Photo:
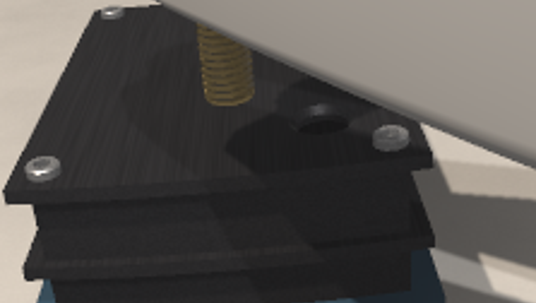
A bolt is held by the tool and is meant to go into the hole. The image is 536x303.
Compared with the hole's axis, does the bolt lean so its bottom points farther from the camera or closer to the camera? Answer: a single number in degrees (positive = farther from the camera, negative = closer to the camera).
+2
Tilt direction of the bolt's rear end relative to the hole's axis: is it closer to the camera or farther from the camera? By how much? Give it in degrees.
2 degrees closer
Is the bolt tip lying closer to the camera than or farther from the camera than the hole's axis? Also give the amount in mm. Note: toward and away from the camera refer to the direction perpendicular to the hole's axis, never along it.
6 mm closer
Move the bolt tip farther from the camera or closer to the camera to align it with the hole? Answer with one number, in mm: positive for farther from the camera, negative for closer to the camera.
+6
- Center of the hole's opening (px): (322, 118)
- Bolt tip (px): (229, 95)
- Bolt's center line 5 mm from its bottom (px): (226, 66)
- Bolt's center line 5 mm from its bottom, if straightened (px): (226, 65)
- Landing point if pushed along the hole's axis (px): (236, 145)
